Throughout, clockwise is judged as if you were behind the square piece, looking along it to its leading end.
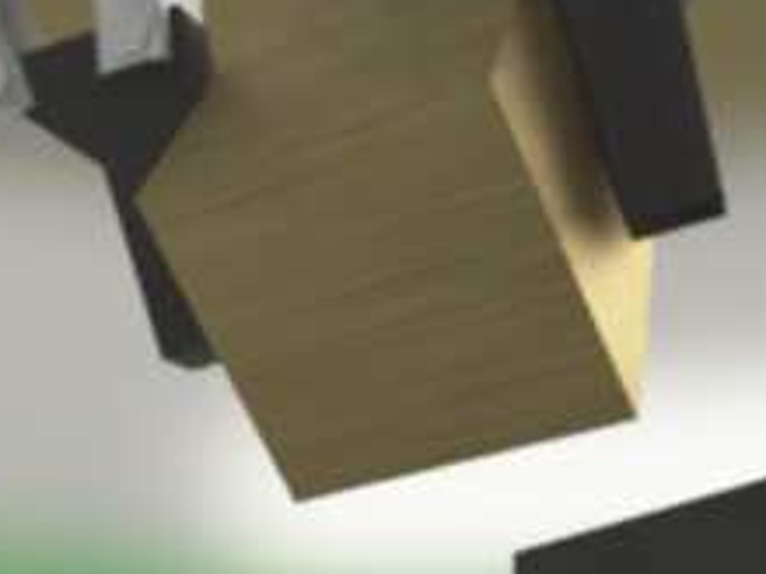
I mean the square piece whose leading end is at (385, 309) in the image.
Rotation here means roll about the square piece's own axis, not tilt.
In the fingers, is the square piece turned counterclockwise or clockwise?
Clockwise
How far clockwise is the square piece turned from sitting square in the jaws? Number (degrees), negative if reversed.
5
